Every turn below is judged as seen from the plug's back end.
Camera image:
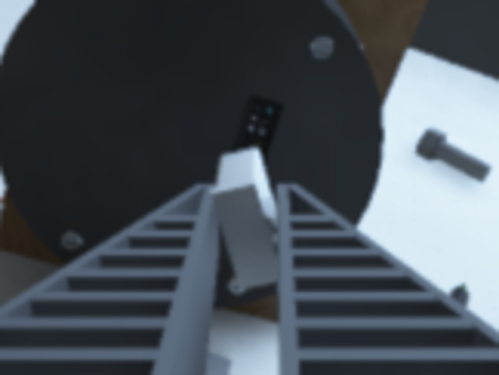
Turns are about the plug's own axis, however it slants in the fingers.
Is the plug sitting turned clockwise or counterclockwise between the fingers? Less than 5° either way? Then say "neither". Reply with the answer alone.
Counterclockwise

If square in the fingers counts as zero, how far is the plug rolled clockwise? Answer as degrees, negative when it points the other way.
-14
